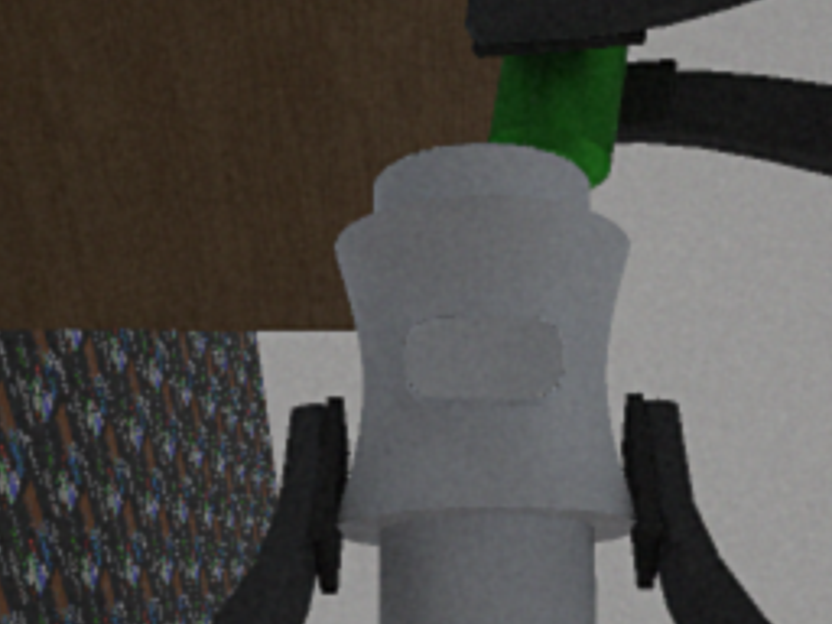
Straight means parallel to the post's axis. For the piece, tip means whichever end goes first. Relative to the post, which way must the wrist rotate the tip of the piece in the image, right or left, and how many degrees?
Right, 10 degrees

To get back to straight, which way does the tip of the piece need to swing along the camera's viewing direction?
Away from the camera

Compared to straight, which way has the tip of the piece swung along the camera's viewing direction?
Toward the camera

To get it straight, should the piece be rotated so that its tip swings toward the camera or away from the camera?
Away from the camera

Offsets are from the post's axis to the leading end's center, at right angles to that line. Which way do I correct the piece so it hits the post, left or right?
right

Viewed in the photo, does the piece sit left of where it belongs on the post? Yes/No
Yes

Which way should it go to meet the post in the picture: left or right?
Right

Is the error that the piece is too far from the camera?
No

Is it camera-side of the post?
Yes.

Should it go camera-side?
No.
